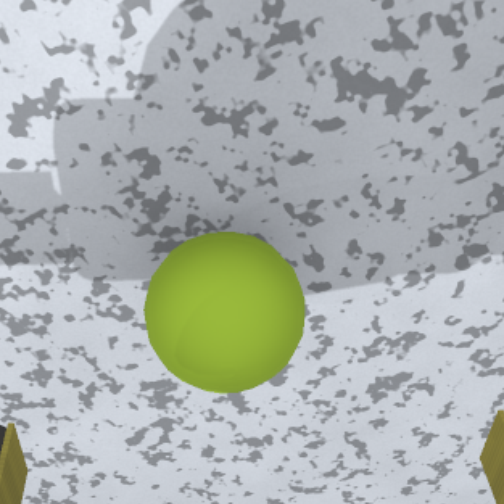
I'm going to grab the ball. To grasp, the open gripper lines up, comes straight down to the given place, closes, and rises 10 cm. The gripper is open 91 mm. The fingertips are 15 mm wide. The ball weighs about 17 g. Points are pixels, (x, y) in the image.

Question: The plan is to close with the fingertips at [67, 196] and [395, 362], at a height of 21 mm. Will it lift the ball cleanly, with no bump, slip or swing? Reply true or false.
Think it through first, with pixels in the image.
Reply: Way in: clear.
The fingers overlap it by 17 mm from their tips.
Width at the pads: 36 mm
Once gripped, the pads press on it about 15° from head-on.
Weight: about 17 g
Center of mass: [224, 311], 10 mm horizontally from the middle of where it's gripped
The pads can hold that.
Answer: true
